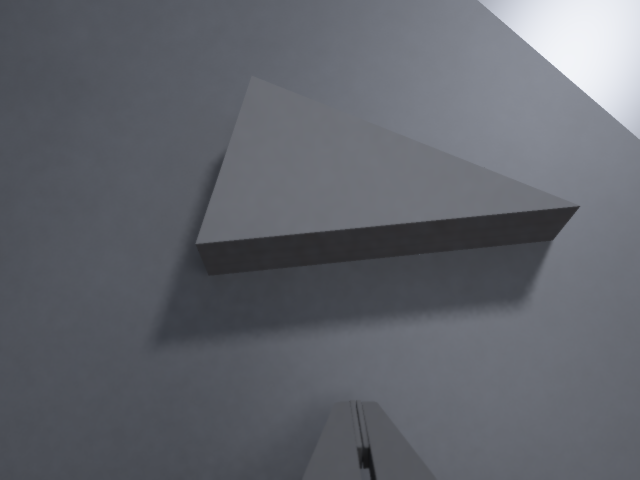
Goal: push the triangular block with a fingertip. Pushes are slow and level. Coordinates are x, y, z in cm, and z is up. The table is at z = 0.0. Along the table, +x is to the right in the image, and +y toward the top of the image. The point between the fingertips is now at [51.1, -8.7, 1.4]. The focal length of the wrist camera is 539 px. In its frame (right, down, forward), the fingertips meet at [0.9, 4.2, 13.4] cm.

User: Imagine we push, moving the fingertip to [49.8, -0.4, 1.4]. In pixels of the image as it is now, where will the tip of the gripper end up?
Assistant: [309, 145]

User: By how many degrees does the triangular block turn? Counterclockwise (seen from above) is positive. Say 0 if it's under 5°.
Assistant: -30
